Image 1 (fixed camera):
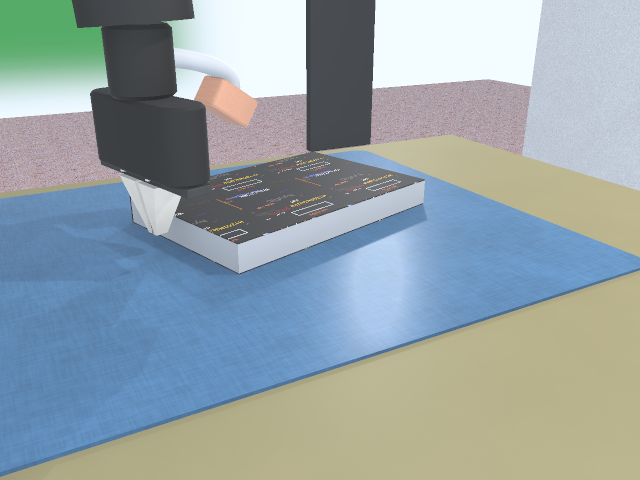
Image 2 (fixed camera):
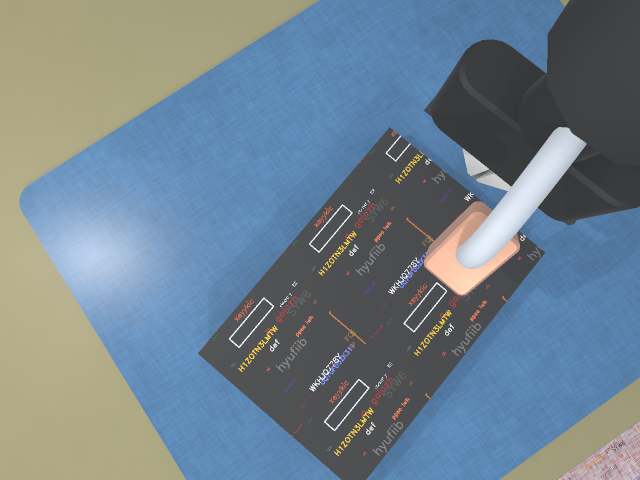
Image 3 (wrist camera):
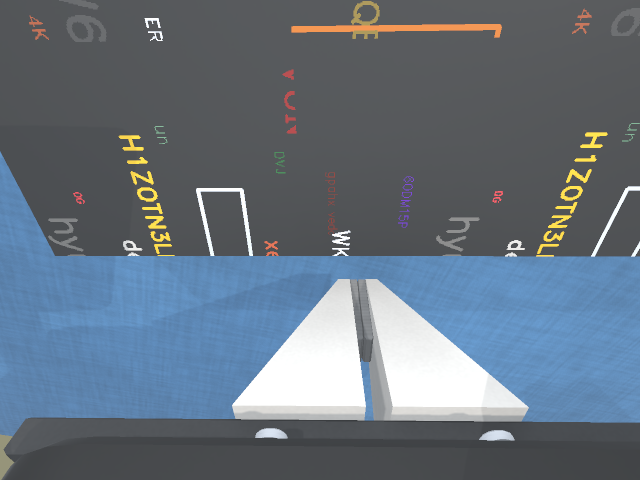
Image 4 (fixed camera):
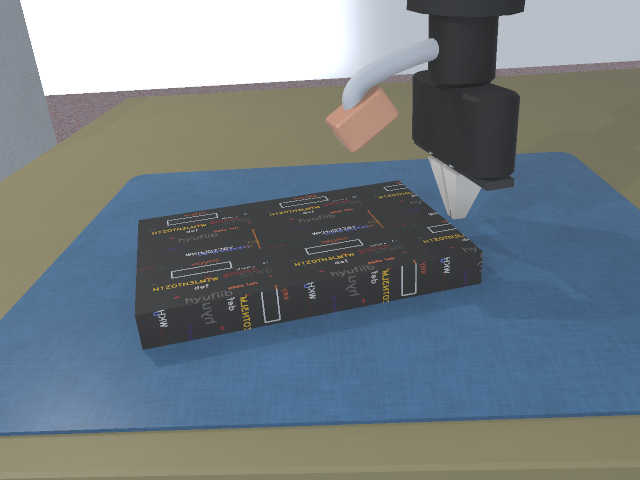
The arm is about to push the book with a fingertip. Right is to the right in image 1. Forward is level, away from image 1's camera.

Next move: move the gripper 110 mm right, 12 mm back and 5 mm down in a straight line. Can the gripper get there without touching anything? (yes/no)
no
